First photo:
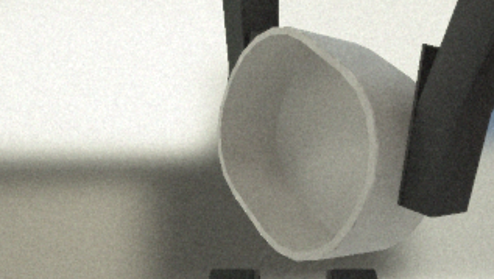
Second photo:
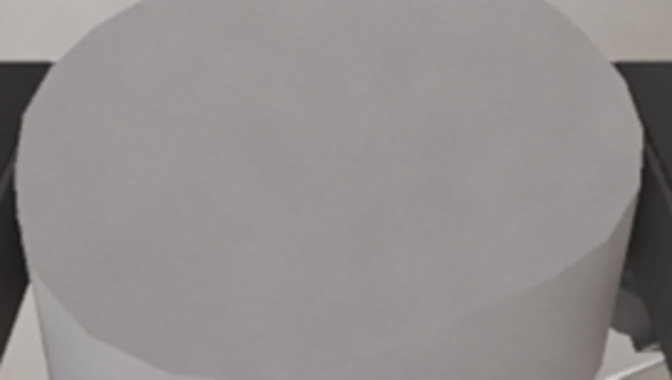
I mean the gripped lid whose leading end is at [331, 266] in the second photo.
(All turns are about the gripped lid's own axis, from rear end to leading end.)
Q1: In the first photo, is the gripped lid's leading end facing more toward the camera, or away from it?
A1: Toward
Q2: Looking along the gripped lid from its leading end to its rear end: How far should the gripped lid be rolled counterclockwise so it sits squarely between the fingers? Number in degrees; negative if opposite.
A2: 23
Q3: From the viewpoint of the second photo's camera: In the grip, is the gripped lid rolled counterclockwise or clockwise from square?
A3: Counterclockwise
